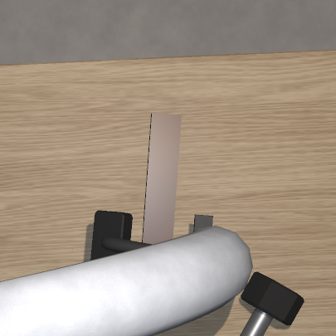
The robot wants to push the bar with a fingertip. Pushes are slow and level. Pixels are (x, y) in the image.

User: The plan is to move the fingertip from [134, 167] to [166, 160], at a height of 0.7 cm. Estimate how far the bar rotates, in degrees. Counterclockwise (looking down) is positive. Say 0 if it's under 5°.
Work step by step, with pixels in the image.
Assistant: In the image, it goes mostly right.
The center of mass is at [161, 187].
The push's line passes above the center of mass.
Pushing right, above the center of mass, turns it clockwise.
Answer: -16
